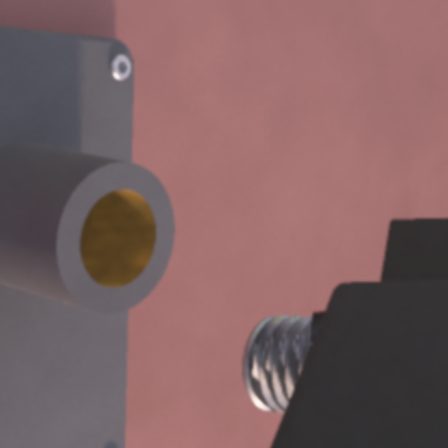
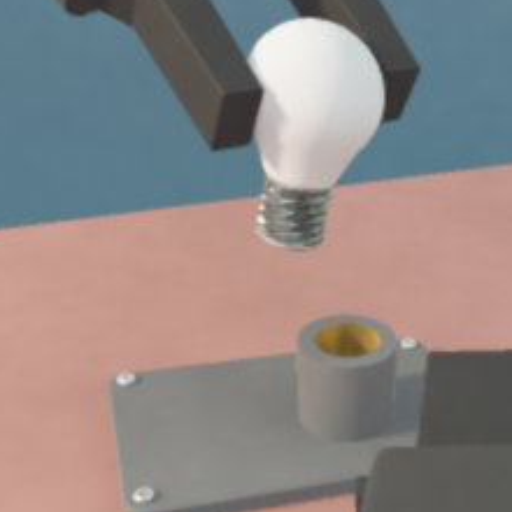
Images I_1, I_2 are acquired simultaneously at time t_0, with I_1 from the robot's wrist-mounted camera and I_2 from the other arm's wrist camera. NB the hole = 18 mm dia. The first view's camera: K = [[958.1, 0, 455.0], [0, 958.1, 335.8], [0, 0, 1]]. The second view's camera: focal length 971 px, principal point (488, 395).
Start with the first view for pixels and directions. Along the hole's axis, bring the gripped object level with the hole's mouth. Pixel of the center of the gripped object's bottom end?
(126, 320)

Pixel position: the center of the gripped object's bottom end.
(270, 362)

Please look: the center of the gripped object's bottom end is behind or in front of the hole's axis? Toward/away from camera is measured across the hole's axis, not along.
Behind

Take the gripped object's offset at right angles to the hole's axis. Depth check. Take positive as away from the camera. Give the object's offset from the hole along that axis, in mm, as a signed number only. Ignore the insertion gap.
+7.1

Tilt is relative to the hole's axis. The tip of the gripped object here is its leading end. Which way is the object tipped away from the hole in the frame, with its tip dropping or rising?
dropping

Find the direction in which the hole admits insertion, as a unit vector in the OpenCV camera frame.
[-0.88, -0.22, 0.42]

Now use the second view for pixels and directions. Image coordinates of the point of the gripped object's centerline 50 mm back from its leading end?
(323, 36)

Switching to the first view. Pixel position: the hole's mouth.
(119, 239)

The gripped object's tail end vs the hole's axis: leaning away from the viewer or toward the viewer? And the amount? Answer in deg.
Toward, 2.0°

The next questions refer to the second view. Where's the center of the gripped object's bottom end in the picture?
(289, 236)

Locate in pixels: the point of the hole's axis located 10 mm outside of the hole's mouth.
(347, 308)

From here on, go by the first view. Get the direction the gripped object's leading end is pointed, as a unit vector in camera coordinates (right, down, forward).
[-0.90, -0.05, 0.44]

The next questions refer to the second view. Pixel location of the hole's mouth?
(347, 339)

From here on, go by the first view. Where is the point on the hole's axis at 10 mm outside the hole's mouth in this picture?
(161, 249)

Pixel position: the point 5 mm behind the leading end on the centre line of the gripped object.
(294, 364)

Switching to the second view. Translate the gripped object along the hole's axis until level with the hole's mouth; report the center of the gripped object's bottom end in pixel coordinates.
(292, 350)

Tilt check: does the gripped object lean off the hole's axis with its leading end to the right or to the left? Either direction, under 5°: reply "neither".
Left
